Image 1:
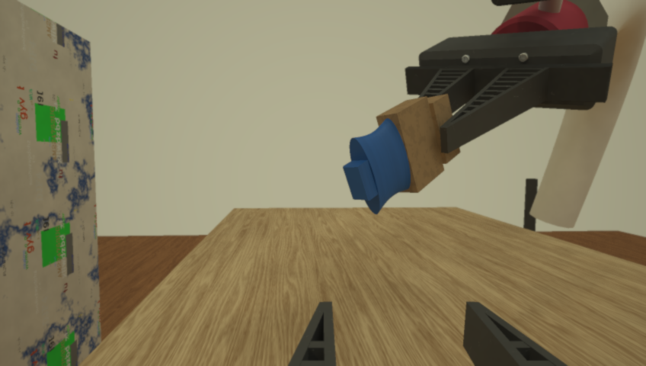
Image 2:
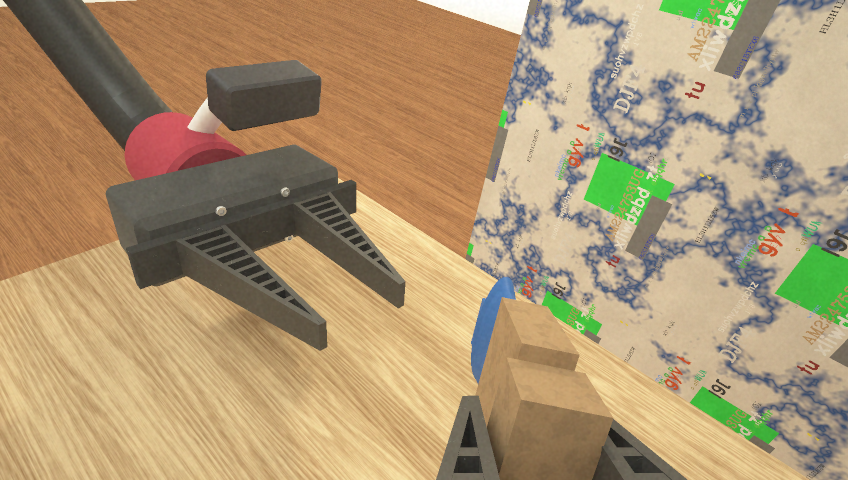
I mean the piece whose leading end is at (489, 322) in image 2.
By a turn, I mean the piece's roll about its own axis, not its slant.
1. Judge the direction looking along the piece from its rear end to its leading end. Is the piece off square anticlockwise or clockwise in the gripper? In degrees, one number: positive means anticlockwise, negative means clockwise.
-12

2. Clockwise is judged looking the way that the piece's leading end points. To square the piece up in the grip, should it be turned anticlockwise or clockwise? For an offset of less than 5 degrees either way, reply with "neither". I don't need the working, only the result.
anticlockwise

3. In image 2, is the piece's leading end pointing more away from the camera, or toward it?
away
